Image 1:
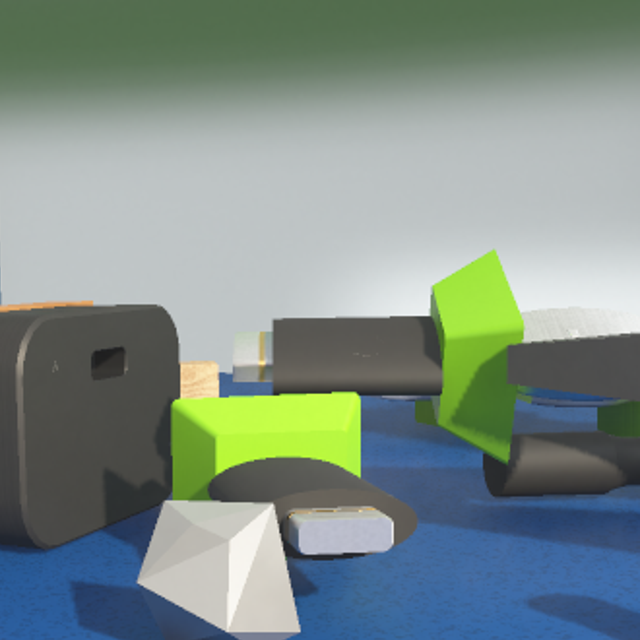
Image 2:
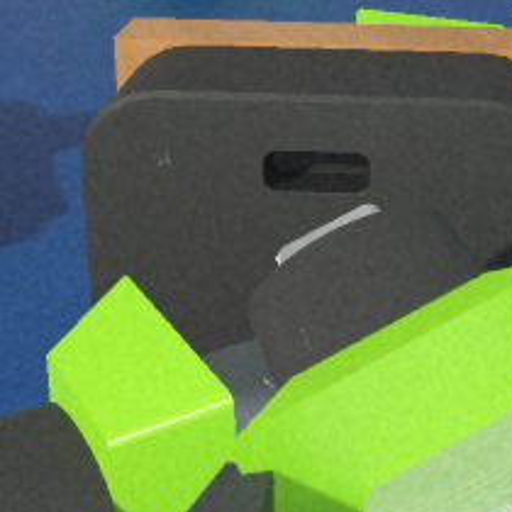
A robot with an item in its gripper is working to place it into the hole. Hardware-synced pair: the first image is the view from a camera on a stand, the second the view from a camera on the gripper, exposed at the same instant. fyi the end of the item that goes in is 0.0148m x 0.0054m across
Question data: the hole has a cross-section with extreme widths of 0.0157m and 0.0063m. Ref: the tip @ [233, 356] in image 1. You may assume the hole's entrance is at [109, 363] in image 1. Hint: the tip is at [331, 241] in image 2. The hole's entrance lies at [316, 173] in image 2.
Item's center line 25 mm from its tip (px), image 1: [357, 355]
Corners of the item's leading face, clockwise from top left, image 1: [234, 330], [235, 352], [233, 383], [232, 361]
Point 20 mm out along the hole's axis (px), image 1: [192, 364]
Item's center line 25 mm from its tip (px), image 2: [385, 331]
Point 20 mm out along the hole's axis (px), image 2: [297, 227]
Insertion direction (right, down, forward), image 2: [0.05, -0.32, 0.95]
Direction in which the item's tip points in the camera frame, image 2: [-0.31, -0.31, 0.90]
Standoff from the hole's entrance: 27 mm
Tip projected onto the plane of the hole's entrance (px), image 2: [352, 165]
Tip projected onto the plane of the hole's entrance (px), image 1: [121, 355]
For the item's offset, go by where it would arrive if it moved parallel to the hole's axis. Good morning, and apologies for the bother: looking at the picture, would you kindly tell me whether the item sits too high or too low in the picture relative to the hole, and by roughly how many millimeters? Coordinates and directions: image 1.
Too high, by 2 mm
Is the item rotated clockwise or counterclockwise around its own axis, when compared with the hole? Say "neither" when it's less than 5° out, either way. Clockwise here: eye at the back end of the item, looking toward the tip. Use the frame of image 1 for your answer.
Counterclockwise
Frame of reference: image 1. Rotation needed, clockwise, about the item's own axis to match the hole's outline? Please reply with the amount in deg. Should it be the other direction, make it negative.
23
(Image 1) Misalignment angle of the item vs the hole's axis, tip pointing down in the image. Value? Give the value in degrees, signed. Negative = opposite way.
1
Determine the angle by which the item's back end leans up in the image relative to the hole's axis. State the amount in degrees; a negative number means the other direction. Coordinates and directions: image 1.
1
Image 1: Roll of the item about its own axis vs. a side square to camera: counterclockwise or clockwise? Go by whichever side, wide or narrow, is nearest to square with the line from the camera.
Counterclockwise
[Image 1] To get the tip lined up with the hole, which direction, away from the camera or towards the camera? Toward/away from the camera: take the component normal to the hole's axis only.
Towards
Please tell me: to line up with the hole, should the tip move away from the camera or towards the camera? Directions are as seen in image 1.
Towards
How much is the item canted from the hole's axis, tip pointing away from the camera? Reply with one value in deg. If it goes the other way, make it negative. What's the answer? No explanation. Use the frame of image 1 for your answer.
-21
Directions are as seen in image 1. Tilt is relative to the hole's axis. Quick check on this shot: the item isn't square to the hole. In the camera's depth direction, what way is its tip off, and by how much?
Toward the camera, 21°
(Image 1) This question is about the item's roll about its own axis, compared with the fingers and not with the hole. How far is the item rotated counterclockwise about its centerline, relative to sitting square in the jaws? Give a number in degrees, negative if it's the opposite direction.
23
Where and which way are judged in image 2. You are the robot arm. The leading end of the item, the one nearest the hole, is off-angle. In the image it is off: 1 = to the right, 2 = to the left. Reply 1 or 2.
2
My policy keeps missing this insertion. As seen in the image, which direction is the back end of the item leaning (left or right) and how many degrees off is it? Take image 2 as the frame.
Right, 20 degrees
